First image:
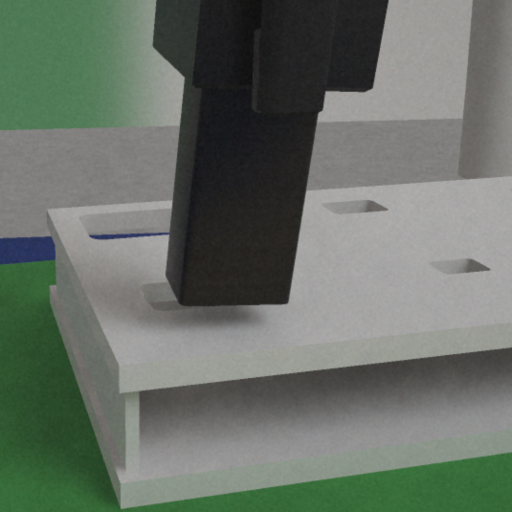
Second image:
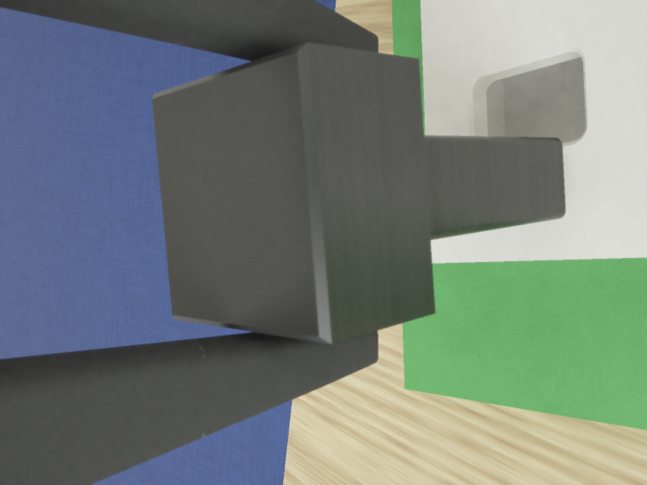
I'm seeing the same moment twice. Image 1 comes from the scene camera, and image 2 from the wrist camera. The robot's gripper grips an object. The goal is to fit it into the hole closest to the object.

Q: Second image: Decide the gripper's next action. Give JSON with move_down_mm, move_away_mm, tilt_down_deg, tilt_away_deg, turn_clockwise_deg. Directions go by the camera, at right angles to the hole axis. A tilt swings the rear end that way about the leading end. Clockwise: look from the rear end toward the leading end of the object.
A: {"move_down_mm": -16.3, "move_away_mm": 5.5, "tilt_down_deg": -5, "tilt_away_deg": 5, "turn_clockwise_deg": -3}
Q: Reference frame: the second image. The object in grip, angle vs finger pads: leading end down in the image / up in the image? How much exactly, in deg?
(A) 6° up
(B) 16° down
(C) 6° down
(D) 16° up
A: A
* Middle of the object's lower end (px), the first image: (225, 287)
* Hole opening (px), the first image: (200, 290)
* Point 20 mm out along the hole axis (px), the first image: (201, 213)
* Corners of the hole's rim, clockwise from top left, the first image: (137, 281), (239, 272), (266, 299), (156, 310)
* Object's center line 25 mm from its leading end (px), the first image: (238, 184)
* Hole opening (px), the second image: (522, 106)
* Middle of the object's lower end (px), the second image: (507, 182)
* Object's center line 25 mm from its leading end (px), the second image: (436, 187)
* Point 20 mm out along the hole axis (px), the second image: (466, 93)
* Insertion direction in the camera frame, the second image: [0.76, 0.00, 0.65]
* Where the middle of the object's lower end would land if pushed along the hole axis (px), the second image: (527, 184)
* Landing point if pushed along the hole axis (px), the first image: (224, 318)
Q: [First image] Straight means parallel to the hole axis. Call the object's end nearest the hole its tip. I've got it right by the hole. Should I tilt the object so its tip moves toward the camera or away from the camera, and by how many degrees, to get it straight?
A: Tip toward the camera, 5°
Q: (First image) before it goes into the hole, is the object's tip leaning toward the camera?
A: no
